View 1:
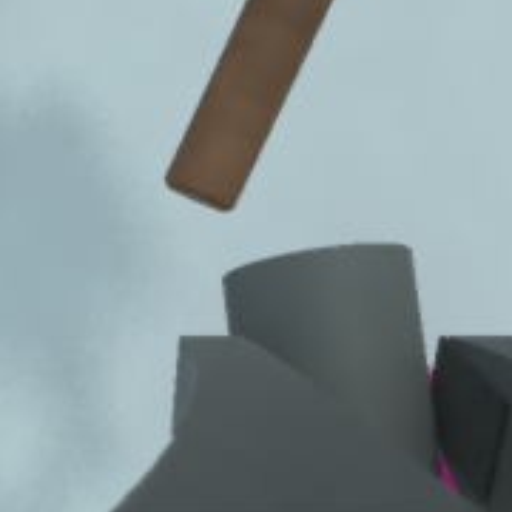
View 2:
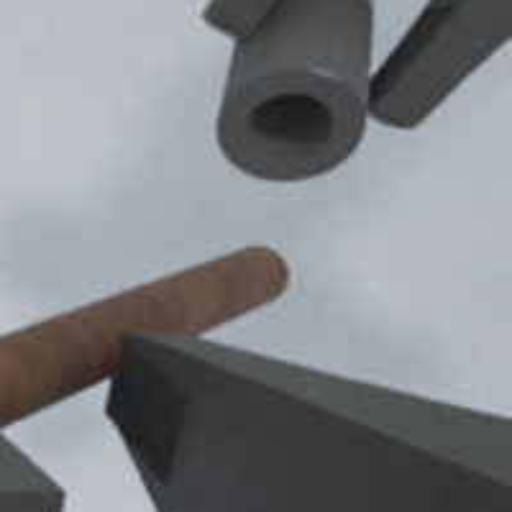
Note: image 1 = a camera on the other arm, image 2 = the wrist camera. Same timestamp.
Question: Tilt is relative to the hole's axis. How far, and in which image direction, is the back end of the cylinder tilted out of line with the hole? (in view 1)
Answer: 33° to the right
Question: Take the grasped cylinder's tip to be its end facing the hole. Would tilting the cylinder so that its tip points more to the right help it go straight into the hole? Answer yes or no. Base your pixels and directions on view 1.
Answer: yes
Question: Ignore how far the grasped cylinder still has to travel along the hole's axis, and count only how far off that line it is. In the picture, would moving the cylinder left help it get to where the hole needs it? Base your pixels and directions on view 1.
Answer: No
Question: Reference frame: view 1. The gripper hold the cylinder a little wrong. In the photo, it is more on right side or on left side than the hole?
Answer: Left side
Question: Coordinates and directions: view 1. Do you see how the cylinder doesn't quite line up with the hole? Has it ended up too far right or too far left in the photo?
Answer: It's ended up too far left.
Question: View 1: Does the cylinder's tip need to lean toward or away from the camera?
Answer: It needs to lean toward the camera.
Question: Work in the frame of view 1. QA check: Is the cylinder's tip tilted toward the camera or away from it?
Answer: The tip is tilted 8° away from the camera.
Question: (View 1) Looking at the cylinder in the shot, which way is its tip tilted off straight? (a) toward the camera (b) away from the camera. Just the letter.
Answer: b
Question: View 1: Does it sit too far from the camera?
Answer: Yes.
